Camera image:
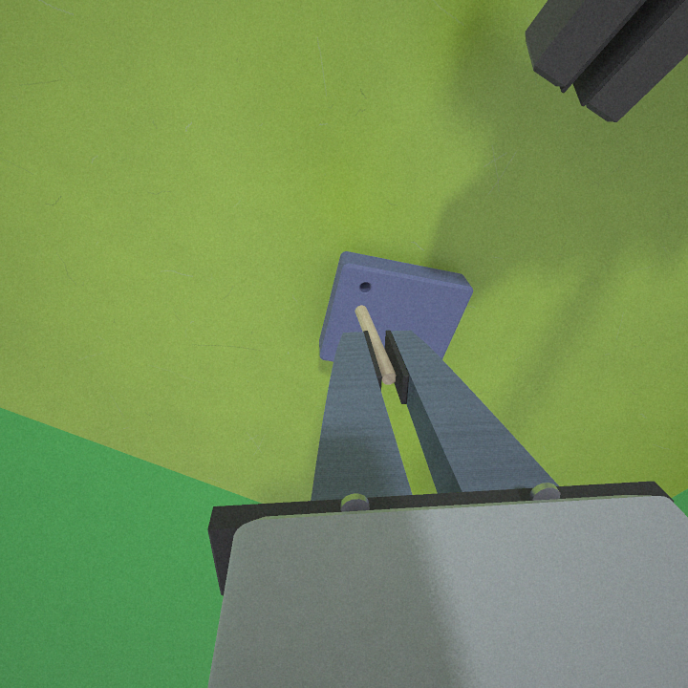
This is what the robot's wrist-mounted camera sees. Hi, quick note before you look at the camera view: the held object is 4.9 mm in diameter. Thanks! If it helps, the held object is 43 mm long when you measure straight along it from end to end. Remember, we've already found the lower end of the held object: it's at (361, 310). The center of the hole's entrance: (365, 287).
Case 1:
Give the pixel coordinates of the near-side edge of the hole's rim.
(364, 282)
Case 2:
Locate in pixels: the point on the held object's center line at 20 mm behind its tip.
(372, 338)
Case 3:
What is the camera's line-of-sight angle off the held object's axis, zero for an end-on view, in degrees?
34
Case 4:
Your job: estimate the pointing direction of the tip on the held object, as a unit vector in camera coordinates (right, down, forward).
[-0.18, -0.57, 0.80]
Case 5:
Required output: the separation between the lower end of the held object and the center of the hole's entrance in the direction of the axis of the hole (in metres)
0.0213
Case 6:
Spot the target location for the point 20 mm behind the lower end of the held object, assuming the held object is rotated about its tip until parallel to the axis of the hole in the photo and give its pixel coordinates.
(366, 338)
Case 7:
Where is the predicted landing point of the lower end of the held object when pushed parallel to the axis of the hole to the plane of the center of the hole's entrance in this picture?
(355, 286)
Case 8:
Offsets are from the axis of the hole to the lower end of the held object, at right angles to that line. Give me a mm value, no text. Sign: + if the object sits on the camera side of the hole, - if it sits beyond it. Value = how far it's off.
1.9
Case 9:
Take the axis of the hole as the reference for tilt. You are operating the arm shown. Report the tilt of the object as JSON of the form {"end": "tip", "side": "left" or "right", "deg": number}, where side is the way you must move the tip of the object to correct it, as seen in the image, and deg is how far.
{"end": "tip", "side": "right", "deg": 6}
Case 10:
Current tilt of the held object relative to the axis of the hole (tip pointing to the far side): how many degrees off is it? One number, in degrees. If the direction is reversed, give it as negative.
-2
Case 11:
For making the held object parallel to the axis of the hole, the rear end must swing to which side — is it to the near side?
Yes
